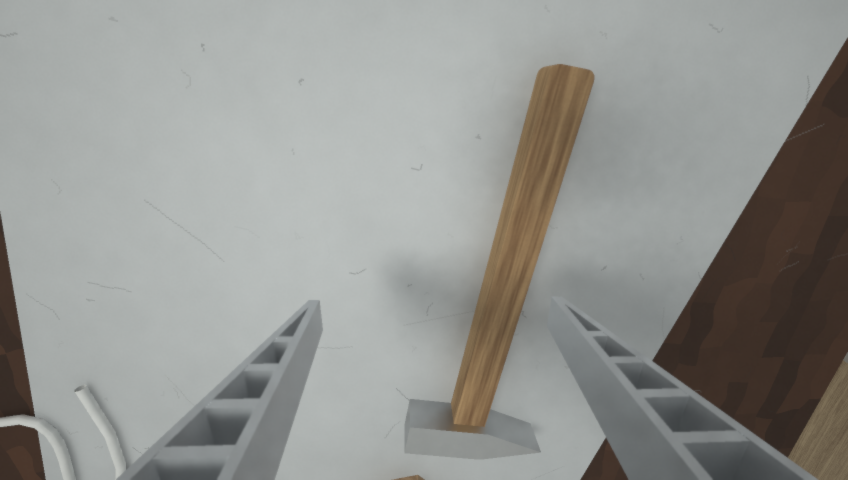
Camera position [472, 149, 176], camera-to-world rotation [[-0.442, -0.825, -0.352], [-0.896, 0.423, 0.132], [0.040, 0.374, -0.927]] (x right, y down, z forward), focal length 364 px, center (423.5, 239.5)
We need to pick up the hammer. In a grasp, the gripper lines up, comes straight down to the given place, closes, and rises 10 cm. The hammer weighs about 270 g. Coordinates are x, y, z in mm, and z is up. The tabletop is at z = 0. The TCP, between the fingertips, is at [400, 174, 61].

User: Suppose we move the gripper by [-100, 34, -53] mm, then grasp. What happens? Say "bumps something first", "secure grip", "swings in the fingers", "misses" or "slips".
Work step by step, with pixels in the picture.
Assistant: Open fingertips: [381, 410] and [519, 407]
Their height above the table: 8 mm
Way in: clear.
The fingers overlap it by 13 mm from their tips.
Width at the pads: 48 mm
Once gripped, the pads press on it about 10° from head-on.
Weight: about 270 g
Center of mass: [465, 411], 10 mm horizontally from the middle of where it's gripped
The pads can hold that.
Answer: secure grip

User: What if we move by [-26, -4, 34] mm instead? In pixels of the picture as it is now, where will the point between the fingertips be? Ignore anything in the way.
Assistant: [493, 433]

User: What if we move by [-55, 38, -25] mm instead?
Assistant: [412, 398]

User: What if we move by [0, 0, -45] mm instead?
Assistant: [430, 261]

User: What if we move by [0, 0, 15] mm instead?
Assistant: [439, 338]
